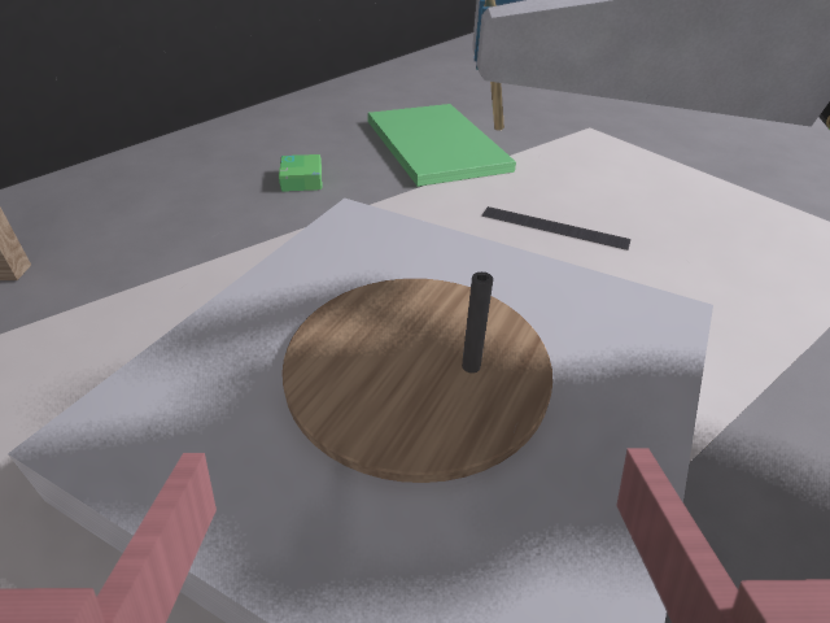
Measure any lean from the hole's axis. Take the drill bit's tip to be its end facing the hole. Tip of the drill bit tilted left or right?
Right
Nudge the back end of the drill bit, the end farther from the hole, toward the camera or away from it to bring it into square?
Away from it
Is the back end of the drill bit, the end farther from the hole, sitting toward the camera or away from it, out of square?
Toward the camera
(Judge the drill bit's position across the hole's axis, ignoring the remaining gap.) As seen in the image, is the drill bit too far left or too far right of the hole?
Too far left
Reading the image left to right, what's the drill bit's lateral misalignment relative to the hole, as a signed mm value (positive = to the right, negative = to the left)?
-1 mm
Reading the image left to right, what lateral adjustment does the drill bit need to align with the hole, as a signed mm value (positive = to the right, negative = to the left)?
+1 mm
